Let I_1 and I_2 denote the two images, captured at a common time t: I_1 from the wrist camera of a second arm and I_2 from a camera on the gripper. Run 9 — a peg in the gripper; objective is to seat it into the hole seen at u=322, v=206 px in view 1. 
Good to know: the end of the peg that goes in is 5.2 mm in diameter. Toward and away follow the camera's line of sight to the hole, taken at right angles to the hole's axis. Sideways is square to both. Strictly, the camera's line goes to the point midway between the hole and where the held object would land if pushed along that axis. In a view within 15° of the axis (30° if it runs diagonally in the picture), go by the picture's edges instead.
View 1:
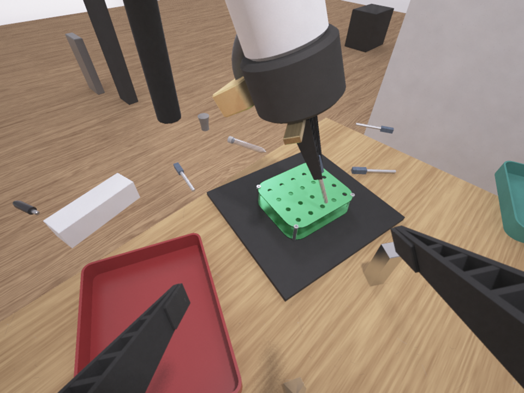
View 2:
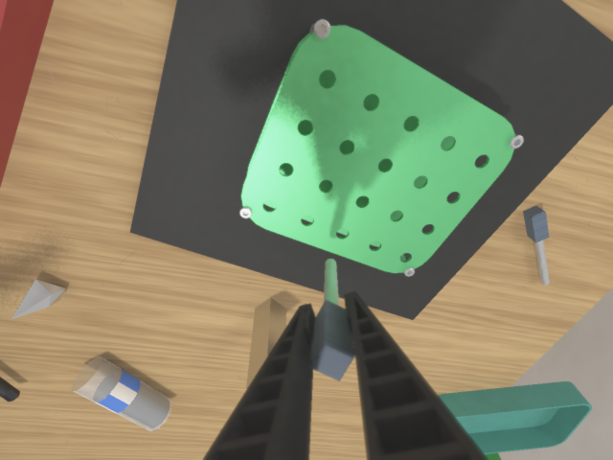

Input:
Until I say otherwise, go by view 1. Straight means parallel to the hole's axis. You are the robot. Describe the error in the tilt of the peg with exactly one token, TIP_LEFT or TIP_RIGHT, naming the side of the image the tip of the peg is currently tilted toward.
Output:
TIP_RIGHT

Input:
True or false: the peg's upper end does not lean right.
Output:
true

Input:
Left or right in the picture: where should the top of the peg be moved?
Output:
Right

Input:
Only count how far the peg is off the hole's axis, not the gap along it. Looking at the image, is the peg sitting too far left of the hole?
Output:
No

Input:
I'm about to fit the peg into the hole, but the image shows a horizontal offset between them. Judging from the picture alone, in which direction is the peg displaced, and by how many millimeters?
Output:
Right, 2.8 mm.

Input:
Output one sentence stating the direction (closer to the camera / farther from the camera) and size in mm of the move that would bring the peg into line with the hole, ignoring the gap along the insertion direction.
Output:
Move it 8.8 mm farther from the camera.

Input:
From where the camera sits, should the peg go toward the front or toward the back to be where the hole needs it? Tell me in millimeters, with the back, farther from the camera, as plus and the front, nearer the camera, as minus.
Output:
+8.8 mm

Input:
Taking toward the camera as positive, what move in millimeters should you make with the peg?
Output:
-8.8 mm
